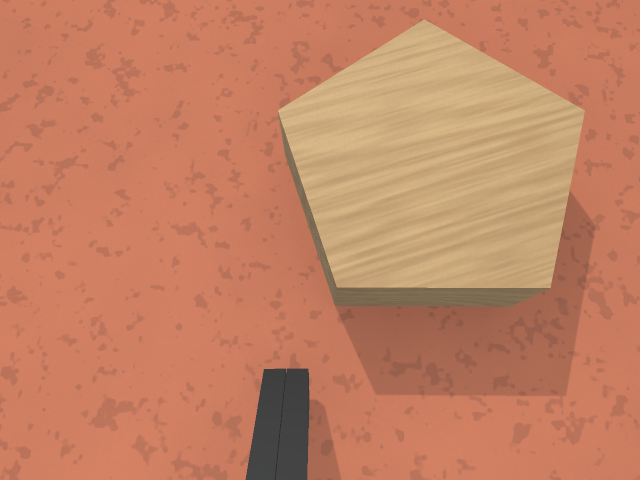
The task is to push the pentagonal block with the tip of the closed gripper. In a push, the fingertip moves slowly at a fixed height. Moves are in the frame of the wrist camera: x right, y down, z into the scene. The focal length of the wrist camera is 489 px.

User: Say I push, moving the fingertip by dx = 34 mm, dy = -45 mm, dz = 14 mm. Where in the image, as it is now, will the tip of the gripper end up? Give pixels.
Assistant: [404, 216]

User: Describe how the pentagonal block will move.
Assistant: It slides along with almost no turn.

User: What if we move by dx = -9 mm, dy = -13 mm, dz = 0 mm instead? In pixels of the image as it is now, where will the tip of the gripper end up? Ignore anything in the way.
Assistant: [252, 333]

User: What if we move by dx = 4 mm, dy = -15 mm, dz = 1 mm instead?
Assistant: [303, 325]

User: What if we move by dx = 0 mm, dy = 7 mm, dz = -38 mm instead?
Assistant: [274, 476]
